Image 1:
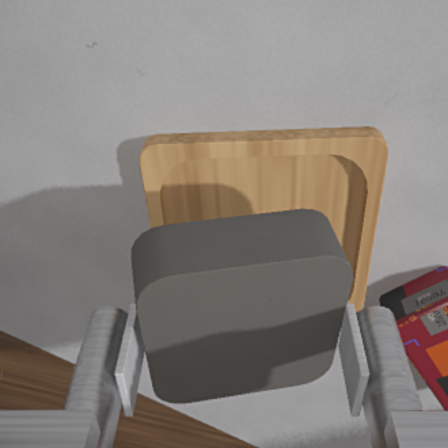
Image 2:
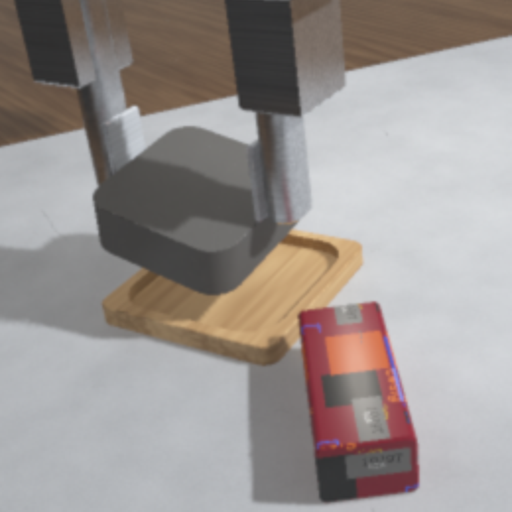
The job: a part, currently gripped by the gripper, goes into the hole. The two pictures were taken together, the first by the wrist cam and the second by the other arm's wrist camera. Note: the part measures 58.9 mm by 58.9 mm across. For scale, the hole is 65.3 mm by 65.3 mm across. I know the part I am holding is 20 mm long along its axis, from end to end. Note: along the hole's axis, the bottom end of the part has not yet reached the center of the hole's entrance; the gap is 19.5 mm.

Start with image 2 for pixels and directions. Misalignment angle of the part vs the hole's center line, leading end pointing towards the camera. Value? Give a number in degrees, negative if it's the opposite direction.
-12
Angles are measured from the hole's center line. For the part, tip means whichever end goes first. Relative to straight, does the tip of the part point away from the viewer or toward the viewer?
away
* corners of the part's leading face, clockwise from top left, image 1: (125, 228), (336, 204), (312, 336), (151, 360)
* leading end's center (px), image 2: (202, 226)
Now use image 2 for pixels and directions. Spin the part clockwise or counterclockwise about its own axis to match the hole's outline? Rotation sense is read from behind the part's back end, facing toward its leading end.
counterclockwise
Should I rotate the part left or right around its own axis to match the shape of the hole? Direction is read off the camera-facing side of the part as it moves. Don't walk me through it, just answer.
right
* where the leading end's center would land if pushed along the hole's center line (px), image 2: (209, 271)
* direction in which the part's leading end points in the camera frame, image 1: [-0.19, -0.76, 0.62]
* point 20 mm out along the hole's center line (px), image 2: (228, 226)
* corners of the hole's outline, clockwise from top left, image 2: (113, 300), (212, 219), (351, 245), (265, 339)
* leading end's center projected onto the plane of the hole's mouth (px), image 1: (234, 255)
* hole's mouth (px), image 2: (235, 272)
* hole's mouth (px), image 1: (263, 247)
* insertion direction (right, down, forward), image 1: [0.01, -0.69, 0.72]
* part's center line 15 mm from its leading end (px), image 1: (242, 326)
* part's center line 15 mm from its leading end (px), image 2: (200, 194)
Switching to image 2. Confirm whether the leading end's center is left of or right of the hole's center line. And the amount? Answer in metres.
0.010 m left
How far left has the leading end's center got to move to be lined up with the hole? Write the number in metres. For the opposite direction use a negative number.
-0.010
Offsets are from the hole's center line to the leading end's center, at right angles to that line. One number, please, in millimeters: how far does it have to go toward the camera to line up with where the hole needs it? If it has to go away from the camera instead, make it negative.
+4 mm
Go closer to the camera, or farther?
Closer.
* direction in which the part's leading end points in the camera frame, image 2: [-0.03, 0.78, 0.62]
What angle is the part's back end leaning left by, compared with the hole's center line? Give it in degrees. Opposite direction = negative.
-4
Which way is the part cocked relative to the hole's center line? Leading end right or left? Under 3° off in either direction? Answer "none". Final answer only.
left
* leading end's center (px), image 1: (233, 290)
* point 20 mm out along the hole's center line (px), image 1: (265, 284)
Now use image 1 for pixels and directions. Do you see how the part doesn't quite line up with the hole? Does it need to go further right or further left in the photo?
It needs to go further right.
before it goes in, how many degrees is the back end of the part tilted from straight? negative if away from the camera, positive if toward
-7°
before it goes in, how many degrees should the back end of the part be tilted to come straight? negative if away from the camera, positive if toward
+7°
